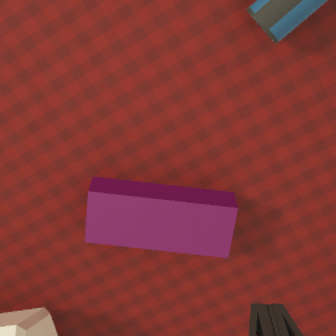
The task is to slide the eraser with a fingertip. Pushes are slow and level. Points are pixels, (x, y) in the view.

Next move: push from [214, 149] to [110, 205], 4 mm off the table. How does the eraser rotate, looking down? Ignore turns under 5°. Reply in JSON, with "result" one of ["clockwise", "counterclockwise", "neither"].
{"result": "counterclockwise"}
